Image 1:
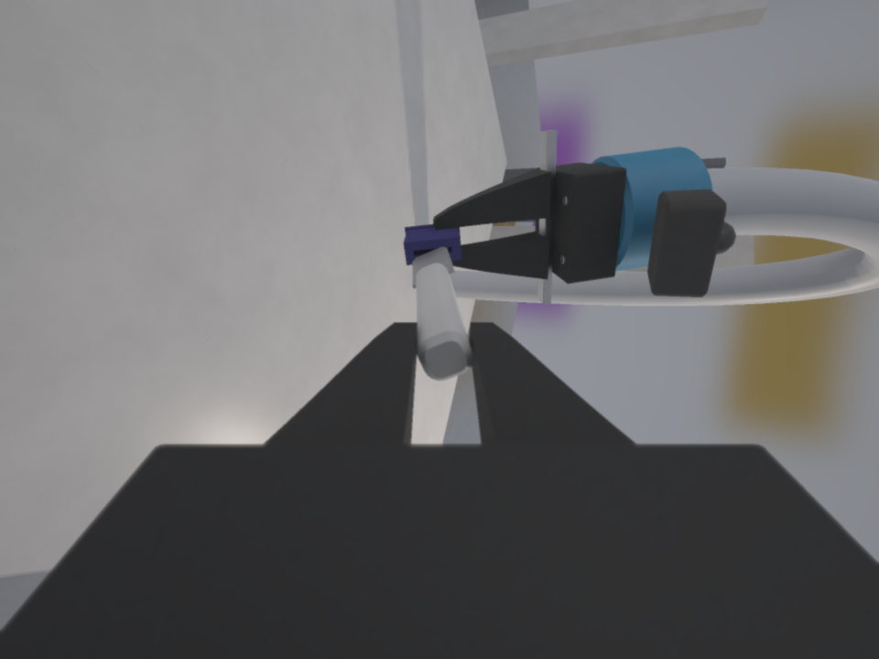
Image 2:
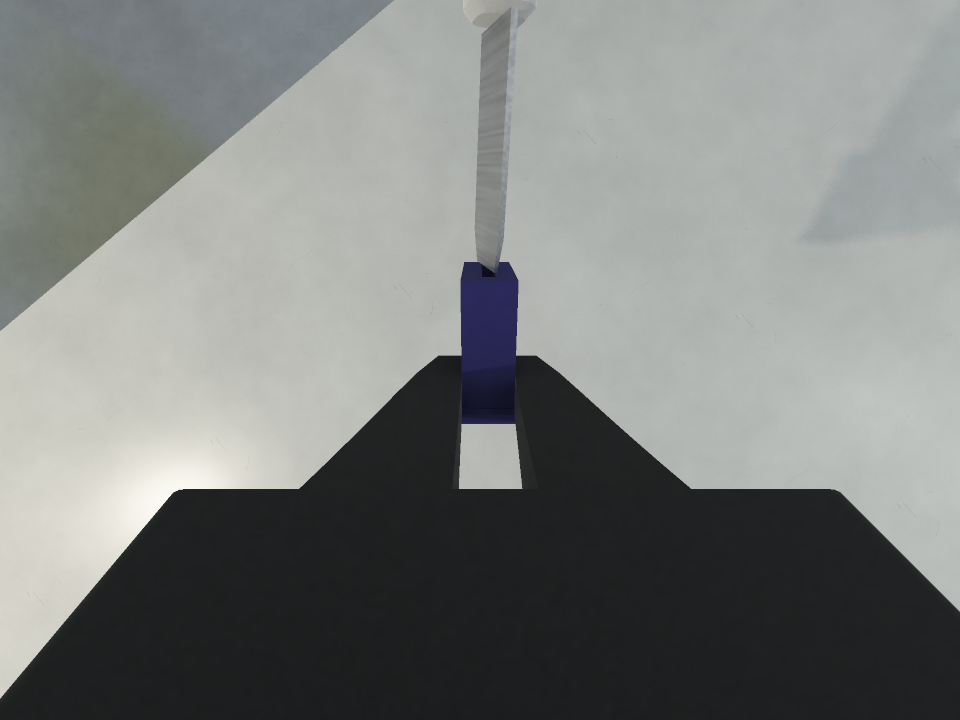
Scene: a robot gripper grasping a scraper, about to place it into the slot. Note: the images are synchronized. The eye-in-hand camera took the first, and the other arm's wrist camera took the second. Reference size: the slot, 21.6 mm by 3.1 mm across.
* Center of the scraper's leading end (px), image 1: (429, 252)
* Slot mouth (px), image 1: (432, 251)
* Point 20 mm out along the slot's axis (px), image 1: (432, 261)
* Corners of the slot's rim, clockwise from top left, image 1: (413, 250), (451, 246), (452, 252), (413, 256)
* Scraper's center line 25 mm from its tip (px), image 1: (431, 264)
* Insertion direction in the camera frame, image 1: [0.00, -0.47, 0.88]
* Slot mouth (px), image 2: (487, 270)
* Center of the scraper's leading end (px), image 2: (486, 266)
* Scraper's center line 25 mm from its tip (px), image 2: (491, 159)
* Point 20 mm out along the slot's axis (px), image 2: (488, 185)
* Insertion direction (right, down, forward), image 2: [0.00, 0.93, 0.37]
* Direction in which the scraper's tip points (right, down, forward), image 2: [-0.04, 0.91, 0.42]
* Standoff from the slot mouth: 0.7 mm
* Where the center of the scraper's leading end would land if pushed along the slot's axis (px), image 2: (486, 269)
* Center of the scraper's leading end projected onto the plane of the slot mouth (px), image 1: (429, 252)
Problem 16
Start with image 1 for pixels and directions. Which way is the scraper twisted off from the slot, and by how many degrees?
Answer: Counterclockwise, 16°
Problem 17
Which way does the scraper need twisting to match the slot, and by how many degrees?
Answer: Clockwise, 16°
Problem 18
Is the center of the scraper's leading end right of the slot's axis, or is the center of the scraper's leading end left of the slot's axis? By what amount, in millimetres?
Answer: 1.8 mm left
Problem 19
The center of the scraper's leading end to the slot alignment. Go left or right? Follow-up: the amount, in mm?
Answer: 1.8 mm right
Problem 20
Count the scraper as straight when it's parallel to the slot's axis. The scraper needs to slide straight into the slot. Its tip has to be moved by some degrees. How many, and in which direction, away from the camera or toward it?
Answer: 3 degrees, toward the camera.
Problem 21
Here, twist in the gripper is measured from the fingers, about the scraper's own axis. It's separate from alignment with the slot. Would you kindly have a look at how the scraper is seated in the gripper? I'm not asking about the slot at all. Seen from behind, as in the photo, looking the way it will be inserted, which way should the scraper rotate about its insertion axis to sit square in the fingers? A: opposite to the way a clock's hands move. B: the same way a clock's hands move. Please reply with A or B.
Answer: B
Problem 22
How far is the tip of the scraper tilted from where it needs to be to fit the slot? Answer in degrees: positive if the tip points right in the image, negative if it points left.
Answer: -3°
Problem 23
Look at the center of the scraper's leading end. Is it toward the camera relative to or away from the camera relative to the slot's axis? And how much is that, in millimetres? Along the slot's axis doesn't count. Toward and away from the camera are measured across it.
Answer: 0.6 mm away
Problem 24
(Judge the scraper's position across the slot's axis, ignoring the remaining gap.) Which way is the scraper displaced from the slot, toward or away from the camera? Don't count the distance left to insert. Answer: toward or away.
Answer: away
